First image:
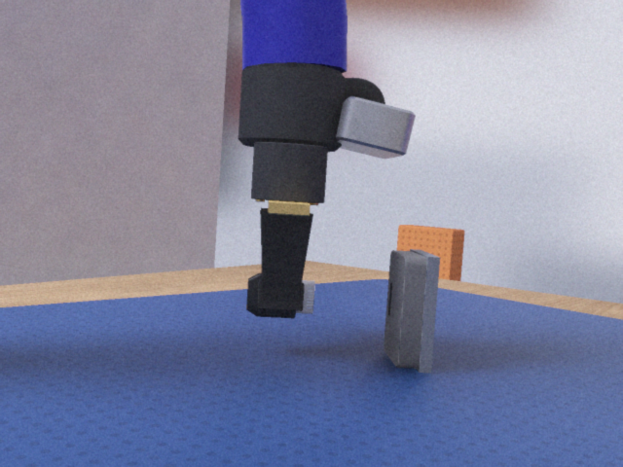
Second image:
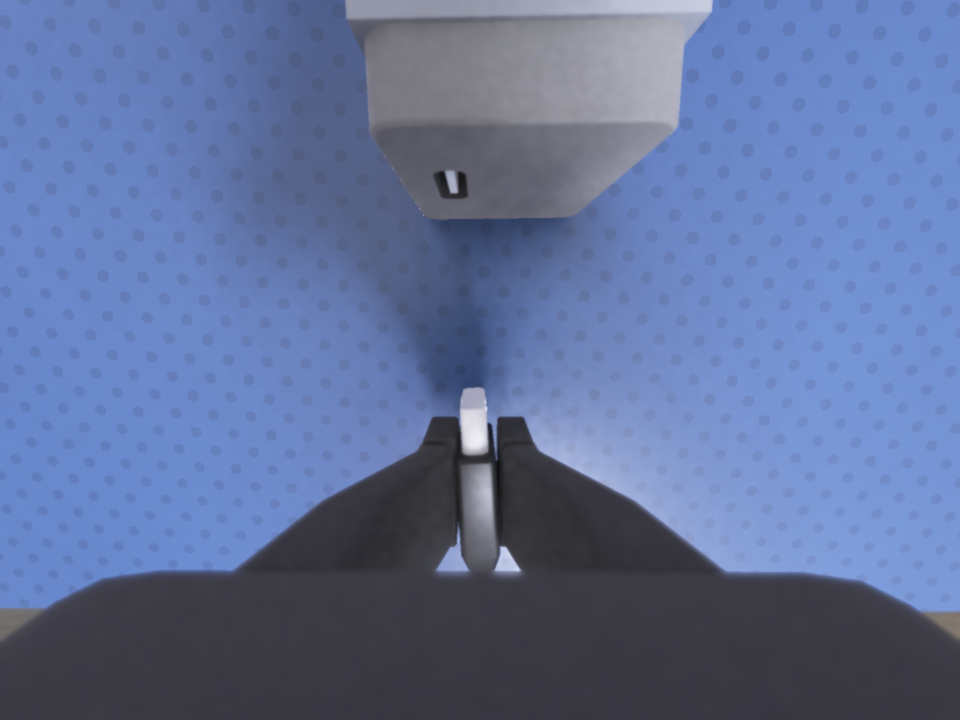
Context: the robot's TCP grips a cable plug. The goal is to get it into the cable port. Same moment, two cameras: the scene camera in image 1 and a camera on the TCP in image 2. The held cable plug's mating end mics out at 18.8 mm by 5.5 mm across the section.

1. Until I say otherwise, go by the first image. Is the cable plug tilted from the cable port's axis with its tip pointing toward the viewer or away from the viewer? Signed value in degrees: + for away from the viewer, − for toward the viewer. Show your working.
If it were straight, the cable plug would be seen about 85° from end-on
It's seen about 83° from end-on
Its back end leans 85 - 83 = 2° toward the viewer, so its tip points away from the viewer
So: 2
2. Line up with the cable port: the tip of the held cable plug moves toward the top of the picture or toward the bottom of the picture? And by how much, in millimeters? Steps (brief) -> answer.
Tip at (313, 297), cable port at (390, 299)
Gap along the axis ≈ 44.8 mm
Pushed straight in, it lands at (391, 301)
Its miss has a component of 2.4 px toward the bottom of the picture
Scale that way ≈ 1.74 px/mm
Offset = 2.4 / 1.74 = 1.4 mm
So: 1.4 mm up
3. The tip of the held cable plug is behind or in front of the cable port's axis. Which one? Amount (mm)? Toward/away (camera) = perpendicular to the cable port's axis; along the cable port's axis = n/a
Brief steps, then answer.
The first image: tip at (313, 297), cable port at (390, 299)
The second image: tip at (473, 397), cable port at (452, 186)
Let g be the gap along the axis, d the offset away from the first image's camera, and s the offset downward in the first image
s ≈ 1.4 mm
In the first image it looks 43.2 mm out along the axis: 0.98 g + 0.19 d = 43.2
In the second image it looks 3.8 mm across the axis (right is positive): -0.98 d + 0.21 s = 3.8
Solving: g = 44.8 mm, d = -3.6 mm
So: 3.6 mm in front
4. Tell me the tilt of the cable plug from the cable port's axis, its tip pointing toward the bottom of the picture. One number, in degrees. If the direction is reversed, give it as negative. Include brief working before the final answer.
Tip at (313, 297)
30 mm back along its center line: (260, 294)
If it were straight, that would be at (260, 294)
The difference has a component of 0.2 px toward the bottom of the picture
At about 1.78 px/mm, that's 0.2 / 1.78 = 0.1 mm
Its back end leans asin(0.1 / 30) = 0° that way
So: 0
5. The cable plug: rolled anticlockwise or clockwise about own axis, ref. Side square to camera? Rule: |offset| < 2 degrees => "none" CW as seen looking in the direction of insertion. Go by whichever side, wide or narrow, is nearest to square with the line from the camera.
clockwise
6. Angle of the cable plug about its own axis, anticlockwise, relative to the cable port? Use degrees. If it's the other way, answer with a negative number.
0
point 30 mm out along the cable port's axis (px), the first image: (338, 296)
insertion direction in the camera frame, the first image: [1.00, 0.06, 0.08]
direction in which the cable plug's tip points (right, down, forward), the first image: [0.99, 0.06, 0.12]
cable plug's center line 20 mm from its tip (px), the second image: (477, 479)
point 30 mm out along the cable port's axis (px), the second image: (455, 332)
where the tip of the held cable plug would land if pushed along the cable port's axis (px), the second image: (470, 187)
